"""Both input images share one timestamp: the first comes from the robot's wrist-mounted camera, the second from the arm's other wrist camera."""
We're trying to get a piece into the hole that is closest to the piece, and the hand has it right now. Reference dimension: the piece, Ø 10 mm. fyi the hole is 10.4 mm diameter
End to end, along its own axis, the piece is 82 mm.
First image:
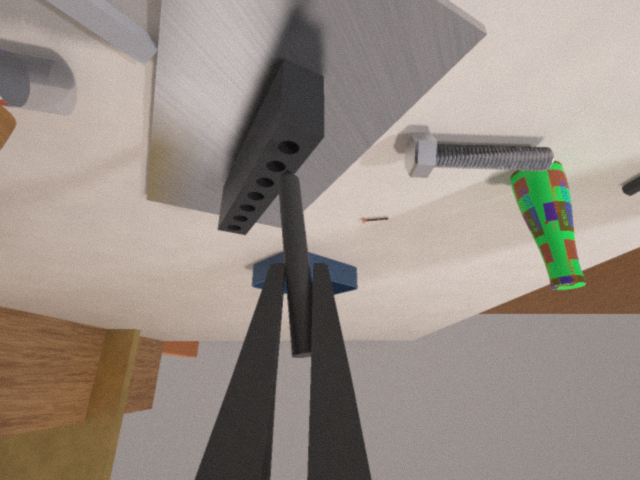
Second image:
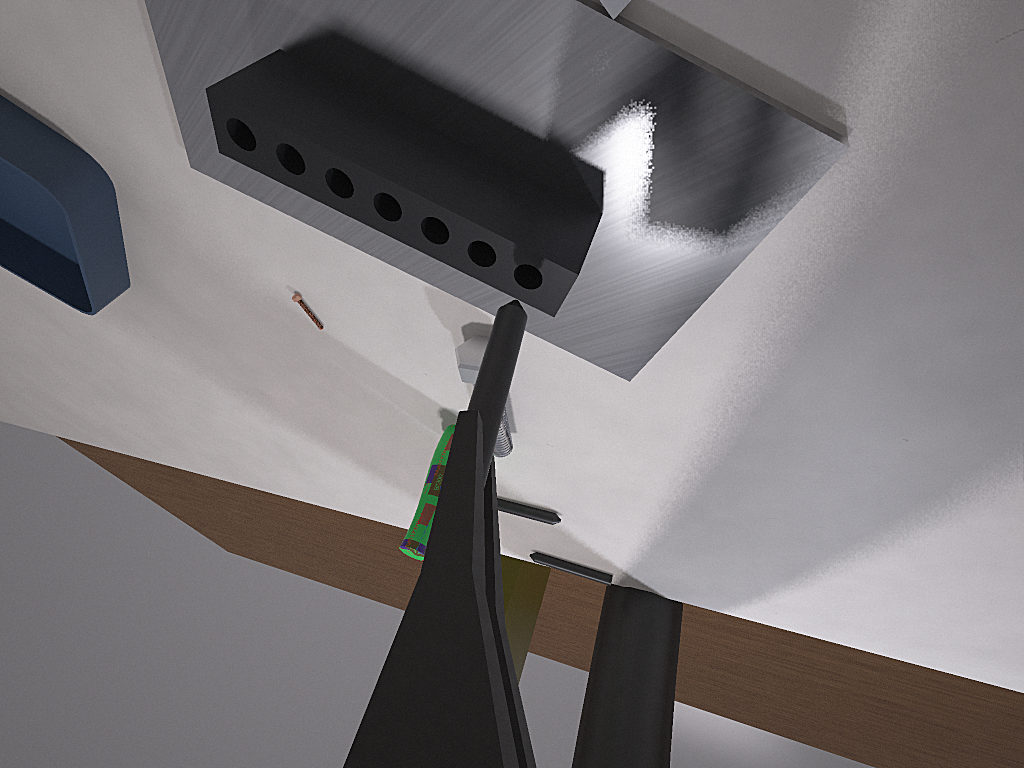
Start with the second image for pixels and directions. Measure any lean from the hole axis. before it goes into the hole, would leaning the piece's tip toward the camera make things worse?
yes

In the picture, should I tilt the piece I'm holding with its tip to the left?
No
